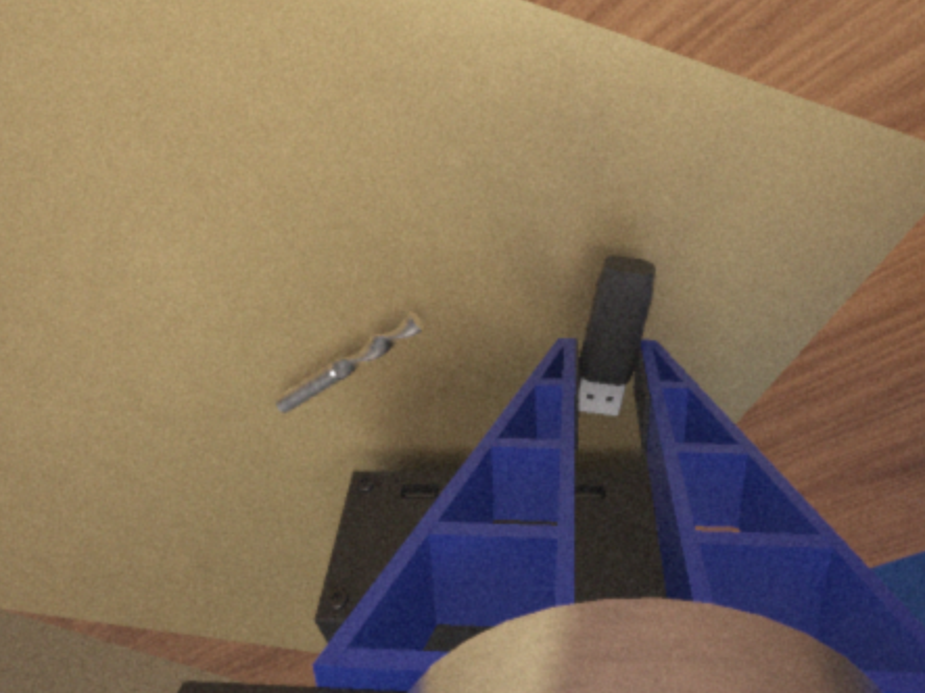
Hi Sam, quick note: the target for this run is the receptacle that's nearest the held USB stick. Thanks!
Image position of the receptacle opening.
(585, 492)
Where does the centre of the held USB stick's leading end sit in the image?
(595, 407)
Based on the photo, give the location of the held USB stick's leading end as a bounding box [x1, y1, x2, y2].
[574, 399, 617, 416]
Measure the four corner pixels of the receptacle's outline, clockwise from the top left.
(566, 485), (604, 485), (605, 499), (566, 498)
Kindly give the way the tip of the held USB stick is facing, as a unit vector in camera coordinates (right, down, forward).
[-0.13, 0.86, 0.50]
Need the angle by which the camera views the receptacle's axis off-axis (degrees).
30.3°
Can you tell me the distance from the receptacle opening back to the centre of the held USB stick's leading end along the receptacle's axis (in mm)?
43.3 mm
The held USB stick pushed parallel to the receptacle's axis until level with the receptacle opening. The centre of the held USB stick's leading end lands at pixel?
(591, 491)
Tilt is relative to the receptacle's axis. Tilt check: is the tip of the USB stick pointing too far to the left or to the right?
left
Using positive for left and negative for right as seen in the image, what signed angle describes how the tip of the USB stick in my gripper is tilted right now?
7.9°
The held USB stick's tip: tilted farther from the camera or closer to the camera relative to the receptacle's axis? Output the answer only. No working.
Closer
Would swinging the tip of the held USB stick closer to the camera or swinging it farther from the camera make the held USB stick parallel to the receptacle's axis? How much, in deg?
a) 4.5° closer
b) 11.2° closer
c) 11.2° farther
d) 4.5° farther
c
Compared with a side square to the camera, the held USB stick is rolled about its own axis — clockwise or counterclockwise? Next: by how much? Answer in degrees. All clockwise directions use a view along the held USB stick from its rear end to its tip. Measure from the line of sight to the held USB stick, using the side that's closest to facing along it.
Counterclockwise, 11.3°
